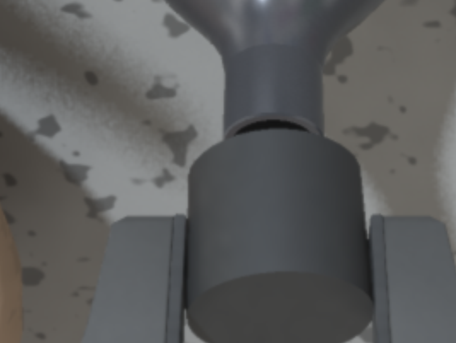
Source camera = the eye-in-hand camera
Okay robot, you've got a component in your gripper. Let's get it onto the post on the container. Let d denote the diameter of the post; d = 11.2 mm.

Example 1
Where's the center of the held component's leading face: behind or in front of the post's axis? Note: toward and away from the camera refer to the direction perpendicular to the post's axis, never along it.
In front

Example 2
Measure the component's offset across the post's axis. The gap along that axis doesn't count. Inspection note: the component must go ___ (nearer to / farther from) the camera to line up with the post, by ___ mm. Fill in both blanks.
Farther from, 5.4 mm

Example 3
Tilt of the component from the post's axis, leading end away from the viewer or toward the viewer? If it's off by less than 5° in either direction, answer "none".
none

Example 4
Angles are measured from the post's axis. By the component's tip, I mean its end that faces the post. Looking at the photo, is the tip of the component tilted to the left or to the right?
To the left.

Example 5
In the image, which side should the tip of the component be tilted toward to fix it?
Right

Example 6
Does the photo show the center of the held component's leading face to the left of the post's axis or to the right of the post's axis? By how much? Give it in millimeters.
Right, 0.1 mm

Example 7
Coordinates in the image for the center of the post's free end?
[273, 143]

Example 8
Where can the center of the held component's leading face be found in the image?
[274, 176]

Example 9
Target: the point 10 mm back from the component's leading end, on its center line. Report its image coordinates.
[278, 265]

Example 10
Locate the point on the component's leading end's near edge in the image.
[274, 127]

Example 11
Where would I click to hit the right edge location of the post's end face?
[324, 143]

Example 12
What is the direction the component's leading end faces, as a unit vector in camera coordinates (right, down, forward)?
[-0.04, -0.77, 0.64]

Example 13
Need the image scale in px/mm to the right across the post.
9.2

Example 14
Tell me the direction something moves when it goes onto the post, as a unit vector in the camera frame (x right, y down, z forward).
[0.00, -0.77, 0.64]

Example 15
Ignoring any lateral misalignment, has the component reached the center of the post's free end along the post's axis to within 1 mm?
No

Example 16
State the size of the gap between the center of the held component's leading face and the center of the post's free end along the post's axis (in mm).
7.7 mm

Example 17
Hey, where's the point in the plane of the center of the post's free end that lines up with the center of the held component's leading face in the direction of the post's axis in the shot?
[274, 114]

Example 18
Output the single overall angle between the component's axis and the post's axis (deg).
2.2°
